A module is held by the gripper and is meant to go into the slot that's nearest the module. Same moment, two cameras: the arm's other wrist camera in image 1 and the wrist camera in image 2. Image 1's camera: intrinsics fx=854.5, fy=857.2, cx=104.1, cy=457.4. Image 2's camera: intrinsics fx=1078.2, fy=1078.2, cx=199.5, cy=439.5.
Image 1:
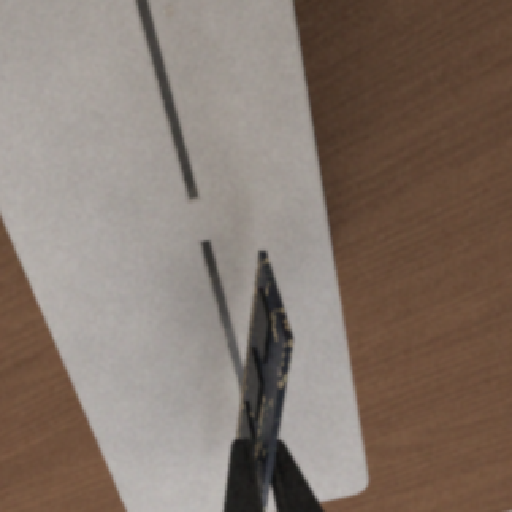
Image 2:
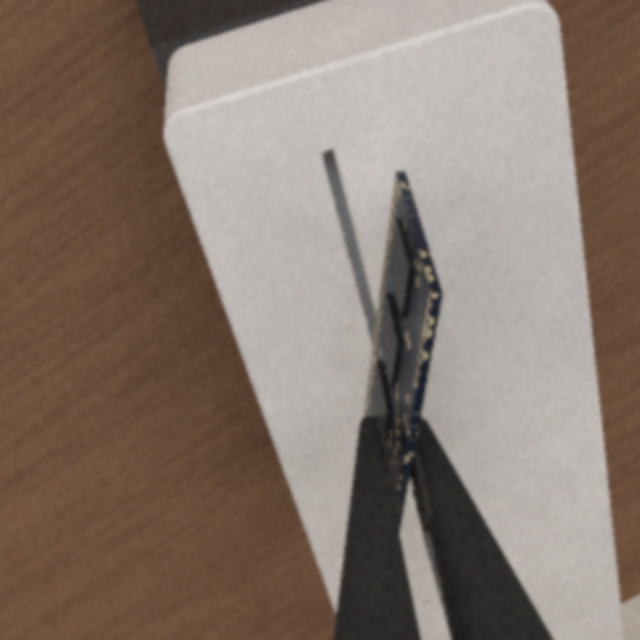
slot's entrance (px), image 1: (239, 372)
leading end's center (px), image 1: (244, 391)
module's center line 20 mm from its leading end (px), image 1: (255, 444)
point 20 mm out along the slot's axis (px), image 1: (250, 424)
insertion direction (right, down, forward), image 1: [0.00, -0.66, 0.75]
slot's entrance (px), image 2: (371, 321)
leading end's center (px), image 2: (376, 346)
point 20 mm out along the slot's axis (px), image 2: (385, 385)
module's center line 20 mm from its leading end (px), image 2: (391, 417)
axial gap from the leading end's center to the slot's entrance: 8 mm
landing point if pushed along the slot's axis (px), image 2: (371, 322)
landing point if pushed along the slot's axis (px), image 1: (240, 371)
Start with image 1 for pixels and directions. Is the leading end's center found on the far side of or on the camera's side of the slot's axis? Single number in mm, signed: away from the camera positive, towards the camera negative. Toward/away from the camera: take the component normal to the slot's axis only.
0
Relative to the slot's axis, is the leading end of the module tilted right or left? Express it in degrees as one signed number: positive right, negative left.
0
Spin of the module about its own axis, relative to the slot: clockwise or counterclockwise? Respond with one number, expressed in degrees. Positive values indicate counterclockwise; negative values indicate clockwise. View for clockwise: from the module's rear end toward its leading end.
-18
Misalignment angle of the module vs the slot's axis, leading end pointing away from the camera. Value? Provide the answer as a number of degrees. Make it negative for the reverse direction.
2
